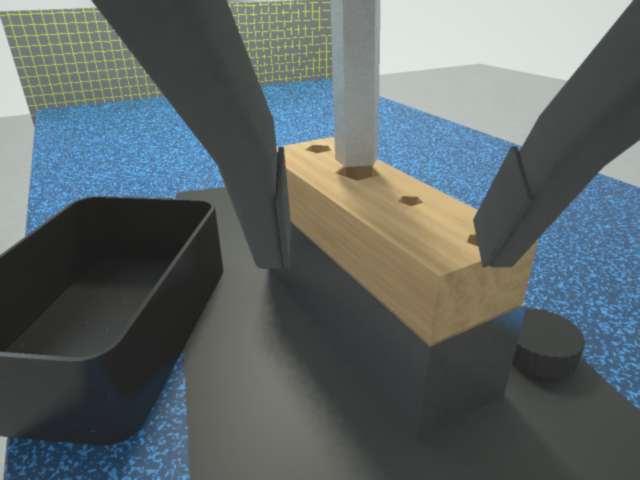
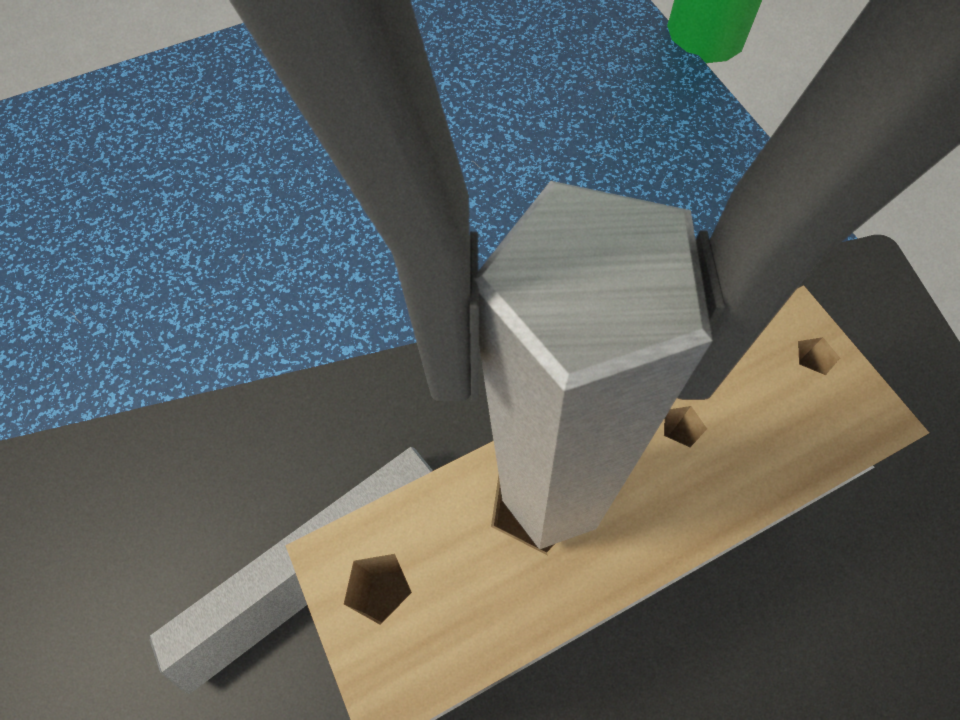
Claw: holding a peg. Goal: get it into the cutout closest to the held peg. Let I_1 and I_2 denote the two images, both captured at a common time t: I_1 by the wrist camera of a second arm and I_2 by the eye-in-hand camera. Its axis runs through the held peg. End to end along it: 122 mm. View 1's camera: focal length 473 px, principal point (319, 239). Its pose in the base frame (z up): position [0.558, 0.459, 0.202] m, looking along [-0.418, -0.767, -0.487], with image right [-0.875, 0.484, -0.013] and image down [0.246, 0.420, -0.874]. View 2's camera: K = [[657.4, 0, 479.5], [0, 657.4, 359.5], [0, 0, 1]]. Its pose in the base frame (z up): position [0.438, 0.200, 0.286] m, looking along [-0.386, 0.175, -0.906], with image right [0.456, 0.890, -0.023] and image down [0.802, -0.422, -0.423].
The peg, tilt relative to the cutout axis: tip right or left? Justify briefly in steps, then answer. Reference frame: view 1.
Tip at (357, 162)
50 mm back along its center line: (356, 74)
If it were straight, that would be at (359, 75)
The difference has a component of 2.9 px left
At about 1.83 px/mm, that's 2.9 / 1.83 = 1.6 mm
Its top leans asin(1.6 / 50) = 2° that way, so its tip points right
=> Right

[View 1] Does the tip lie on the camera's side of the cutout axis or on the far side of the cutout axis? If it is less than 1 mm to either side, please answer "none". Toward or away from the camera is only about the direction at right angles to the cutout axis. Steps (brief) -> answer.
View 1: tip at (357, 162), cutout at (358, 171)
View 2: tip at (552, 500), cutout at (537, 502)
Let g be the gap along the axis, d the offset away from view 1's camera, and s the offset to the right in view 1
s ≈ -0.7 mm
In view 1 it looks 5.4 mm out along the axis: 0.93 g + 0.36 d = 5.4
In view 2 it looks 4.0 mm across the axis (right is positive): -0.99 d - 0.16 s = 4.0
Solving: g = 7.3 mm, d = -3.9 mm
=> Camera's side

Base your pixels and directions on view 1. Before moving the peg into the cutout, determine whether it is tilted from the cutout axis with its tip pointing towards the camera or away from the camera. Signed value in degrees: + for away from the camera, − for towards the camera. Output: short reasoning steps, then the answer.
If it were straight, the peg would be seen about 70° from end-on
It's seen about 72° from end-on
Its top leans 72 - 70 = 2° away from the camera, so its tip points towards the camera
=> -2

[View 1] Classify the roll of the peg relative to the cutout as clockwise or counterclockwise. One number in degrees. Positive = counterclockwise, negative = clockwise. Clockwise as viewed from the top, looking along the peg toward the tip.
-27
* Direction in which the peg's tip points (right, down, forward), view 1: [0.04, 0.89, 0.45]
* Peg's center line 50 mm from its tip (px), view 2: (562, 451)
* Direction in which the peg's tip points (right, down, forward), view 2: [0.06, 0.40, 0.92]
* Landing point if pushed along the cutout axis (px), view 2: (550, 506)
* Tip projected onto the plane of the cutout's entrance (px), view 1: (357, 173)

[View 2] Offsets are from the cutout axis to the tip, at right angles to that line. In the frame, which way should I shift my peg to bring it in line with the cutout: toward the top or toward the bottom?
top

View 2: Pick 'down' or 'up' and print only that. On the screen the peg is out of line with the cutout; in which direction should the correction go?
up
